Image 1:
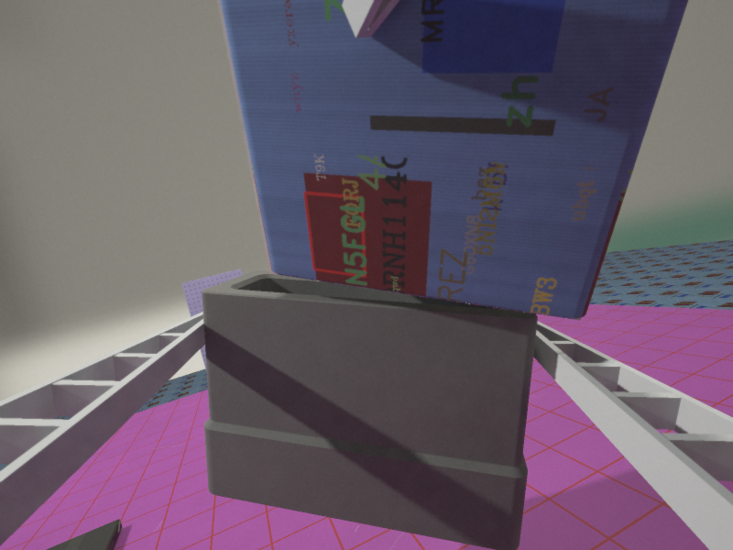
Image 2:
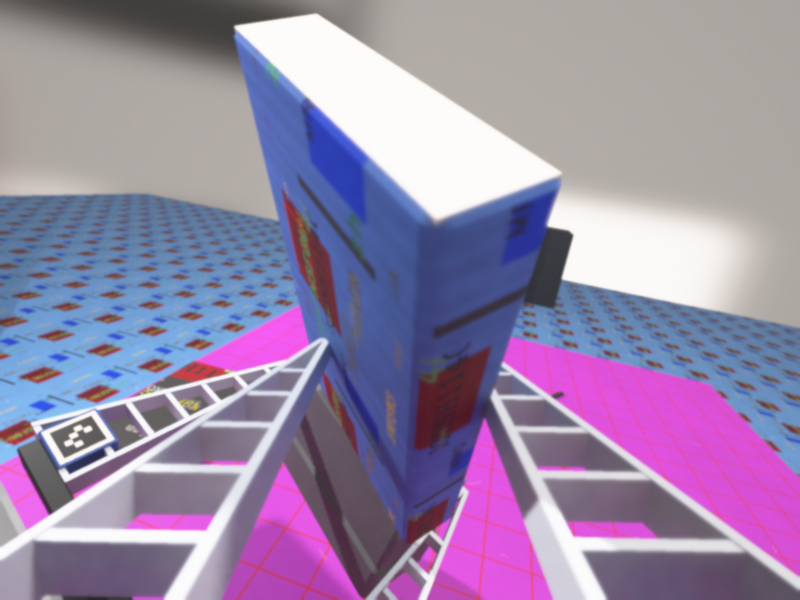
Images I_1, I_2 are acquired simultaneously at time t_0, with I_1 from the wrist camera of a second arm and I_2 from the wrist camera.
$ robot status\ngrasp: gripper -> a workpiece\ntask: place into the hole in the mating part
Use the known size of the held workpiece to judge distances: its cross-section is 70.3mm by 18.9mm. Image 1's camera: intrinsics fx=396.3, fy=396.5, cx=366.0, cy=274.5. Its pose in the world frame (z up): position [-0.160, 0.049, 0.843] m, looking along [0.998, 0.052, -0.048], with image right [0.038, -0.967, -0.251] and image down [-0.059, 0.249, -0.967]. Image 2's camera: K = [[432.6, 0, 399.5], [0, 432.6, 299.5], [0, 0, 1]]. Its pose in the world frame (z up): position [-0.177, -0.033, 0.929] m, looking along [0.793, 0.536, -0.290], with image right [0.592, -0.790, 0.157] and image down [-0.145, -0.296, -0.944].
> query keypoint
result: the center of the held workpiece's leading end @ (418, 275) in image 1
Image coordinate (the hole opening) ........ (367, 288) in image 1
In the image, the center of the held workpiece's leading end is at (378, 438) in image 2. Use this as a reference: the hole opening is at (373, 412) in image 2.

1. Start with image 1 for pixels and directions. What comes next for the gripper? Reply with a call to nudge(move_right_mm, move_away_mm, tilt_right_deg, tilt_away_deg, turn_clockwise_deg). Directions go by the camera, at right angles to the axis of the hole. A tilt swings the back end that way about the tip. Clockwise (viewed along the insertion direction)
nudge(-12.8, 12.4, 2, 21, -6)

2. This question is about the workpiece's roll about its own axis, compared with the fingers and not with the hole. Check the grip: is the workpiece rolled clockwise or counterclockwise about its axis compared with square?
Counterclockwise
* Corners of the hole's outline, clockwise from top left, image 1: (230, 287), (263, 274), (499, 289), (508, 308)
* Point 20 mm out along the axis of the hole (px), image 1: (369, 214)
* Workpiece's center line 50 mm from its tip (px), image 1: (428, 27)
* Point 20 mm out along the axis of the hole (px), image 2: (387, 377)
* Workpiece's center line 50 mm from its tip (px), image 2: (373, 359)
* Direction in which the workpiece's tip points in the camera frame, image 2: [-0.01, 0.68, 0.74]
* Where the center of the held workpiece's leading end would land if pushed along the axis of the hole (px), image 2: (373, 450)
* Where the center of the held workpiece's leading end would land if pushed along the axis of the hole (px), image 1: (416, 302)

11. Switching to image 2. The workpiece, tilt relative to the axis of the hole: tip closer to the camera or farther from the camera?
Farther

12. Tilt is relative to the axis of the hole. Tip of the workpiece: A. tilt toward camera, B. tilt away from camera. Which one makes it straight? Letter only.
A
